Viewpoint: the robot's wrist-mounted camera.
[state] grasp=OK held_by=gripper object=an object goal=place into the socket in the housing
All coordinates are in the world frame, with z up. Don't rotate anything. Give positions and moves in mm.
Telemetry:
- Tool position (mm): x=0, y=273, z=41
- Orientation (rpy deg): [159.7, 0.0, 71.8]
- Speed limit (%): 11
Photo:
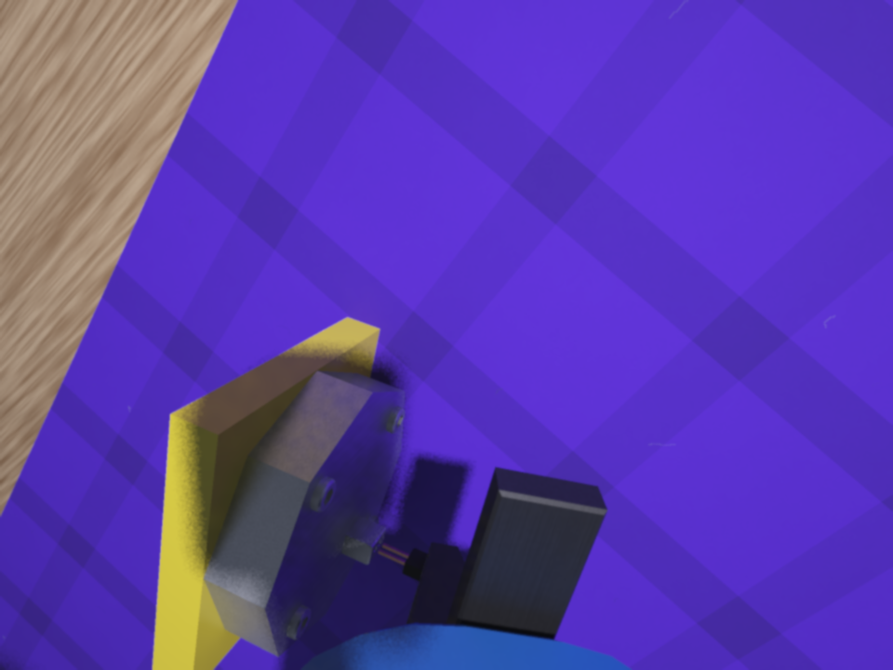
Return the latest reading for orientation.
[159.7, 0.0, 71.8]
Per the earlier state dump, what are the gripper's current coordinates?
x=0, y=273, z=41
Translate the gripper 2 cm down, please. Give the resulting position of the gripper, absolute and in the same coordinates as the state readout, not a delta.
x=0, y=273, z=21
